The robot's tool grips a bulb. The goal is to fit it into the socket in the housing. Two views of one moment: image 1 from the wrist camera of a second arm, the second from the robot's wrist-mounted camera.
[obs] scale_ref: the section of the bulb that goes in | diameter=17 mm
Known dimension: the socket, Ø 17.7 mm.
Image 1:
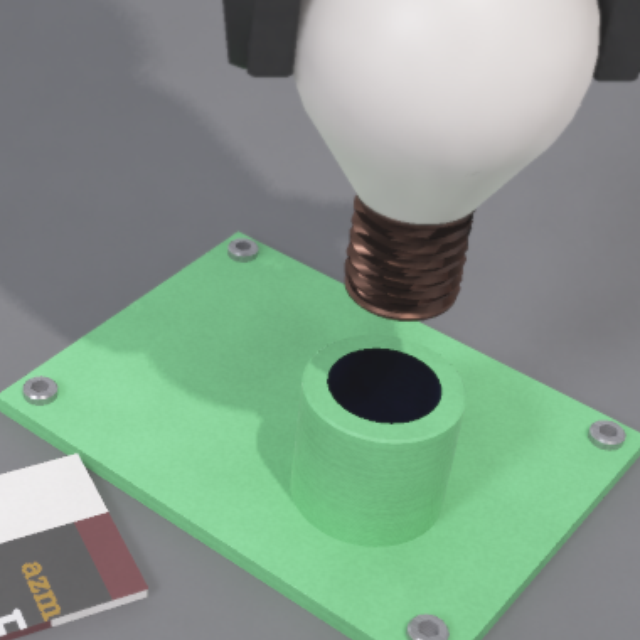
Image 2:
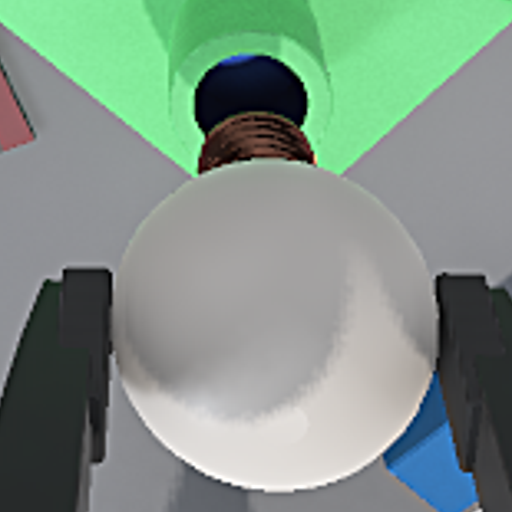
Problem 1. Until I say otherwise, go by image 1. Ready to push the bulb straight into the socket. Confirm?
Yes. It's lined up and straight, so guide it straight in.
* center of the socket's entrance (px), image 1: [384, 384]
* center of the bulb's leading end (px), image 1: [400, 288]
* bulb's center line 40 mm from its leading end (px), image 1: [443, 32]
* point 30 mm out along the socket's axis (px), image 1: [411, 222]
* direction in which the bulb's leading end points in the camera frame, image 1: [-0.04, 0.75, 0.66]
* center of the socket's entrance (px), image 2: [250, 105]
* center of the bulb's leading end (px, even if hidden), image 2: [255, 161]
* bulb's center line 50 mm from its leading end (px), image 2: [277, 378]
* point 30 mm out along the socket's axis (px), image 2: [260, 205]
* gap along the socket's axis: 18 mm
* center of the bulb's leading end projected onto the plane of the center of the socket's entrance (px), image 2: [250, 103]
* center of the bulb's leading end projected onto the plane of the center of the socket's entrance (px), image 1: [384, 383]
